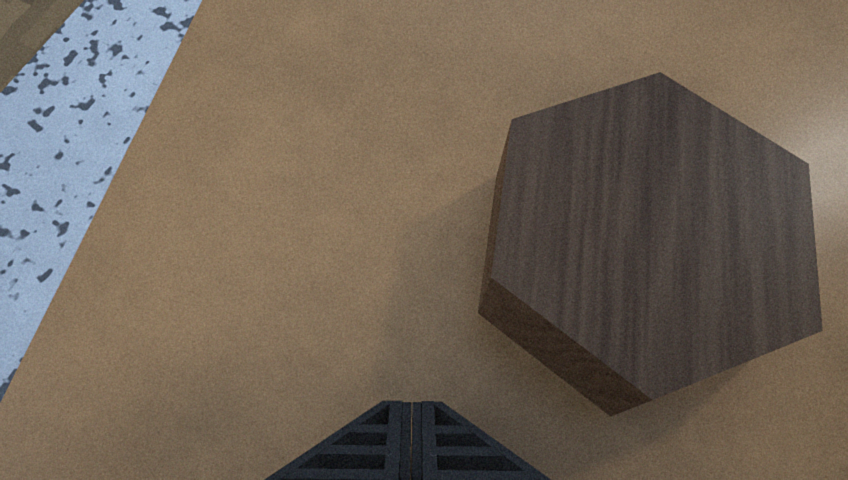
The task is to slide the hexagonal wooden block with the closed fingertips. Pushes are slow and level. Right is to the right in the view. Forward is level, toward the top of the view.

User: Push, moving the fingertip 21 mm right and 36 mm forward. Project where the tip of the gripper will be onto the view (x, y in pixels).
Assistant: (501, 272)

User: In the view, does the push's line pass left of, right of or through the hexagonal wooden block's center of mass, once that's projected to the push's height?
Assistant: Left of it

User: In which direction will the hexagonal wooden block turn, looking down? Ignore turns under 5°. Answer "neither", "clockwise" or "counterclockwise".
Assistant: clockwise
